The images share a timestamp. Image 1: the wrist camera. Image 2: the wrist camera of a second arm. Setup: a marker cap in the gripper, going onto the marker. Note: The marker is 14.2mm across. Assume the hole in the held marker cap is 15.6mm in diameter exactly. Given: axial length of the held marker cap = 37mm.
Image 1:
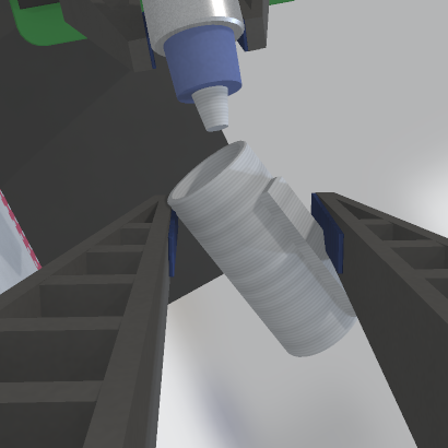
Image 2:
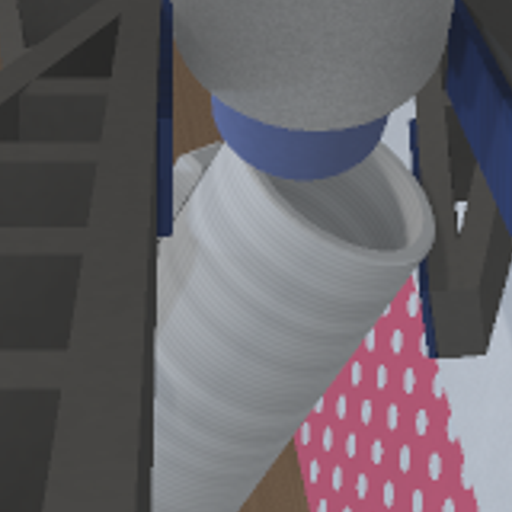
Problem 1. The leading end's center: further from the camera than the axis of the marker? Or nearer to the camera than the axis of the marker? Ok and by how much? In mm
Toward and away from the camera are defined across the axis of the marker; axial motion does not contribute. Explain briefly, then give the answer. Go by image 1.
Image 1: leading end at (205, 170), marker at (217, 128)
Image 2: leading end at (338, 176), marker at (295, 154)
Let g be the gap along the axis, d the offset away from image 1's camera, and s the offset to the right in image 1
s ≈ -3.8 mm
In image 1 it looks 7.1 mm out along the axis: 0.97 g + 0.22 d = 7.1
In image 2 it looks 1.3 mm out along the axis: 0.51 g + 0.86 d + 0.05 s = 1.3
Solving: g = 8.0 mm, d = -3.0 mm
So: nearer, 3.0 mm
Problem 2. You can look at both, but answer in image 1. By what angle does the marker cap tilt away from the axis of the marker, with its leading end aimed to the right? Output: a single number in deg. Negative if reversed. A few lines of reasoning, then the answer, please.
Leading end at (205, 170)
30 mm back along its center line: (301, 293)
If it were straight, that would be at (241, 342)
The difference has a component of 72.1 px to the right
At about 5.59 px/mm, that's 72.1 / 5.59 = 12.9 mm
Its back end leans asin(12.9 / 30) = 25° that way, so its leading end points to the left
So: -25
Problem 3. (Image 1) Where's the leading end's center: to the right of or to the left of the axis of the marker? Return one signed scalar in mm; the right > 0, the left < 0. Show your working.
Leading end at (205, 170), marker at (217, 128)
Gap along the axis ≈ 8.0 mm
Pushed straight on, it lands at (197, 128)
Its miss has a component of 20.1 px to the left
Scale that way ≈ 5.34 px/mm
Offset = 20.1 / 5.34 = 3.8 mm
So: -3.8
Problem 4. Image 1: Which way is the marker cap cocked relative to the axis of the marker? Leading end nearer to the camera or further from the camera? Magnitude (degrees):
nearer, 23°
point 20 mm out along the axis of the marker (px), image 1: (240, 233)
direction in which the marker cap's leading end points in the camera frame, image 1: [-0.61, -0.78, -0.14]
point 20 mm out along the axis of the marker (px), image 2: (283, 278)
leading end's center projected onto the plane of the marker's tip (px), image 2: (345, 122)
